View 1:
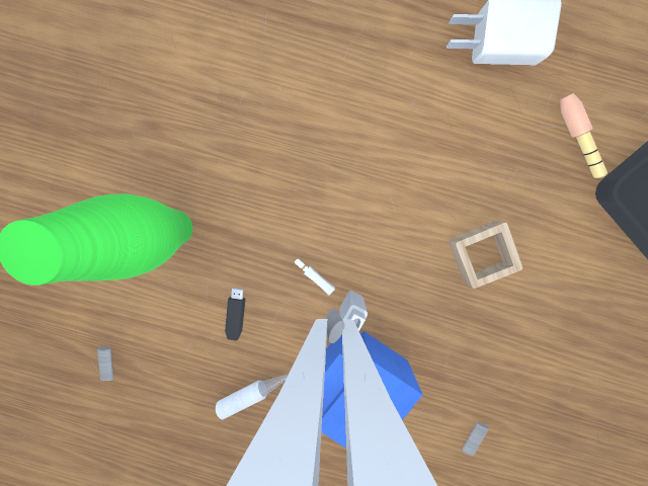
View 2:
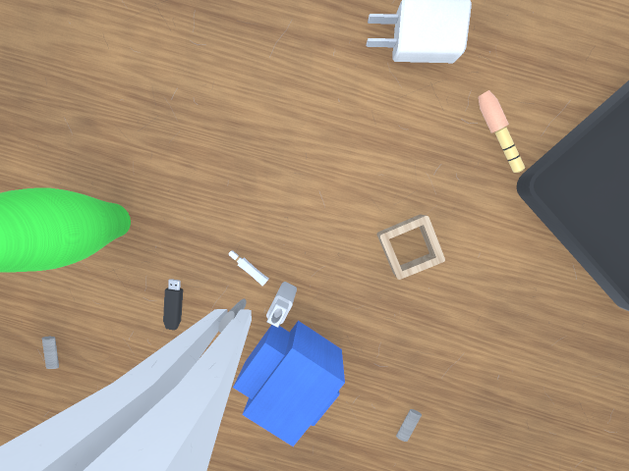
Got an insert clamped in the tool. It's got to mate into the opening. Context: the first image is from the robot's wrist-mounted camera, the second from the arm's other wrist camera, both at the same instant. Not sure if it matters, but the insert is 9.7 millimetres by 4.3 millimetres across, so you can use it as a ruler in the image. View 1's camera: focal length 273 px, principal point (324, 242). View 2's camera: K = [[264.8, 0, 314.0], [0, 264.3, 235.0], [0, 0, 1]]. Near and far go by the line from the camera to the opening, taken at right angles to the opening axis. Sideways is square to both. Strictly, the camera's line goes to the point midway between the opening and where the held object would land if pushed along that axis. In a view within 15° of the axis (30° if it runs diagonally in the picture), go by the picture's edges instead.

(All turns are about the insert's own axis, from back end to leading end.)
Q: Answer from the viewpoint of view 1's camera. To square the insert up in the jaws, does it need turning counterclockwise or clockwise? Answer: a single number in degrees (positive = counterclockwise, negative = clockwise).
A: 31
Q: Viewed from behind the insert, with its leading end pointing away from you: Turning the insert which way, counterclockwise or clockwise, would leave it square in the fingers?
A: Counterclockwise
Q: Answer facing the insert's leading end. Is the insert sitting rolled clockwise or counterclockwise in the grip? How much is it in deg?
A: Counterclockwise, 31°
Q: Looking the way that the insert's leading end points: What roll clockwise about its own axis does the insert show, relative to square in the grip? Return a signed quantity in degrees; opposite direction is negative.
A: 31
